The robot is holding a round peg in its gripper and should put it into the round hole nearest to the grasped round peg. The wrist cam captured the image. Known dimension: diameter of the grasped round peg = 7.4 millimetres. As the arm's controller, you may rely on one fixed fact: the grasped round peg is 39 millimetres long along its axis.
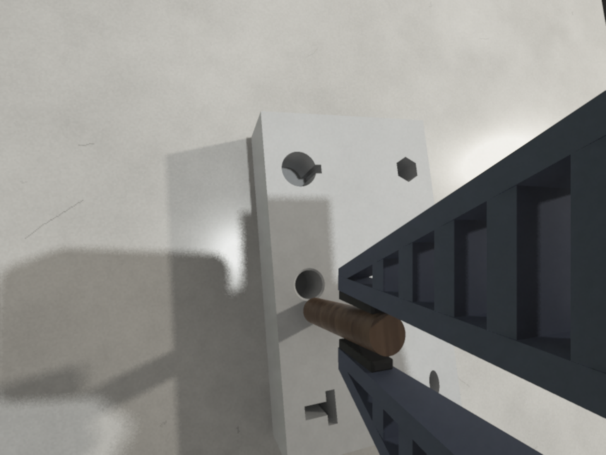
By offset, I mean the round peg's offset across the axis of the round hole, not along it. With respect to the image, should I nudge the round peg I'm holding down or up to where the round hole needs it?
up

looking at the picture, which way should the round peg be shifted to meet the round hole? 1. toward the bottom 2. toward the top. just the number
2

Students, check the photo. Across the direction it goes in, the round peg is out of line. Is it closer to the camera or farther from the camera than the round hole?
Farther

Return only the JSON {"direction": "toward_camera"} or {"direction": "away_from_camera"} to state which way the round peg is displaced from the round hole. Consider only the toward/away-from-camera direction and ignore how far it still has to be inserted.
{"direction": "away_from_camera"}
